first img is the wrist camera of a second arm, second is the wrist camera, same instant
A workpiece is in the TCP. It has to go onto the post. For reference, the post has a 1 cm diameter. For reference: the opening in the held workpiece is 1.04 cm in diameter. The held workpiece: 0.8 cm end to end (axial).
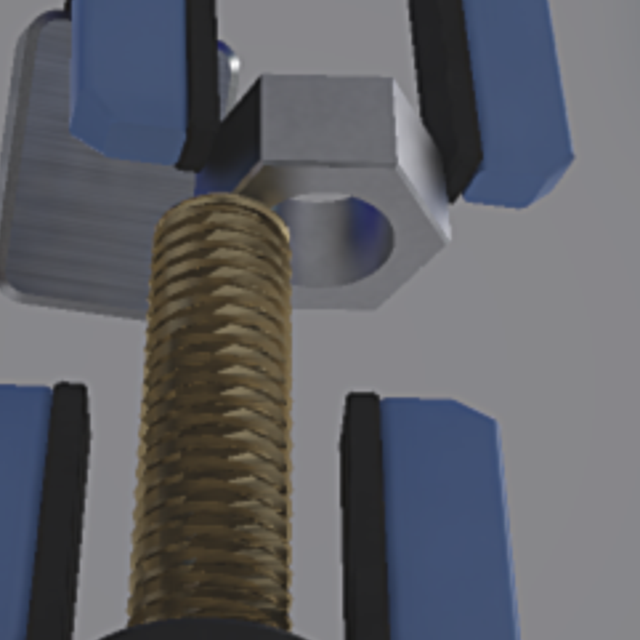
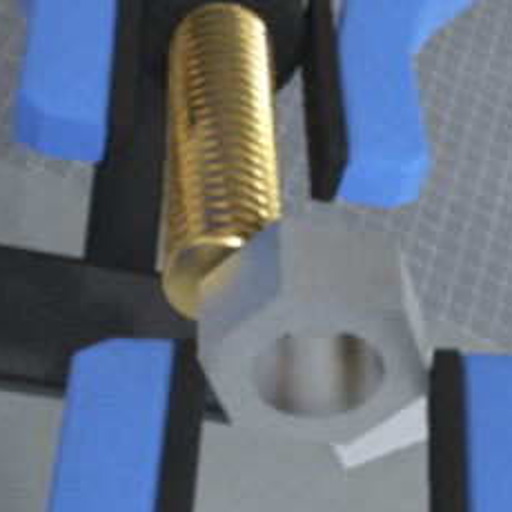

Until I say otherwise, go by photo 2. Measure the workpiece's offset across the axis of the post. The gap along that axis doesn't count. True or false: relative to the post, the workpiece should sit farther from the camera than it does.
False
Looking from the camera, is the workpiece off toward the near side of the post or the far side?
Far side
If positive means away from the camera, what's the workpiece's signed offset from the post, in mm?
+0.7 mm
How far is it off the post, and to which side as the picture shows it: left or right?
7.2 mm to the right
